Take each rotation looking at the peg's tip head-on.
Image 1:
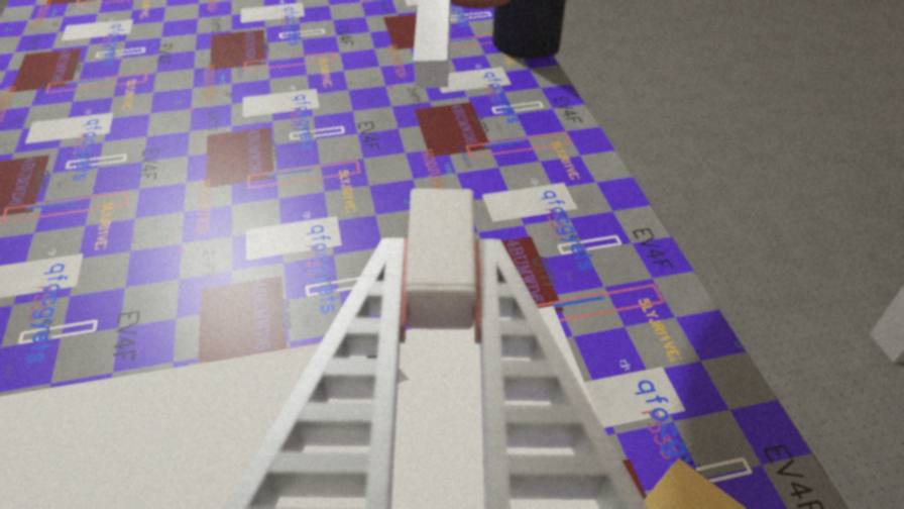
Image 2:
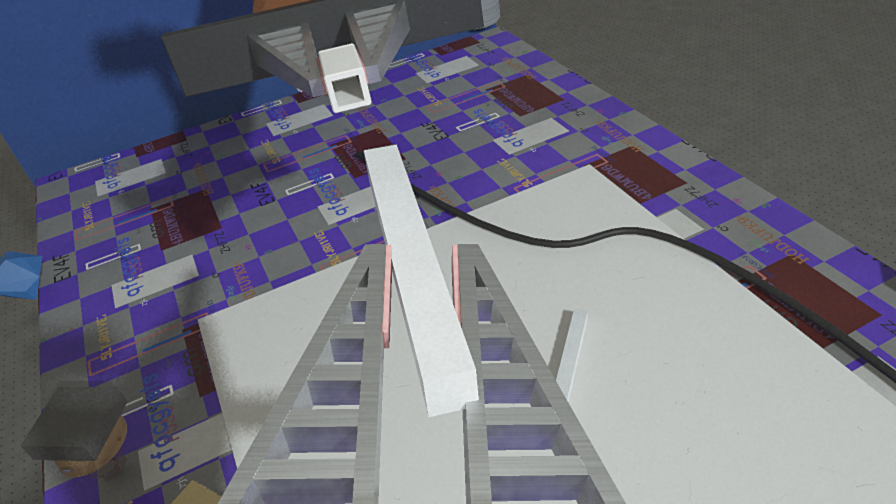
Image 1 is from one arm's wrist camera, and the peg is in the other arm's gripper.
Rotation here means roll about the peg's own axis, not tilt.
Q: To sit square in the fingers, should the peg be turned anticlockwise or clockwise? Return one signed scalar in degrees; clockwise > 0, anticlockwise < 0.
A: -6
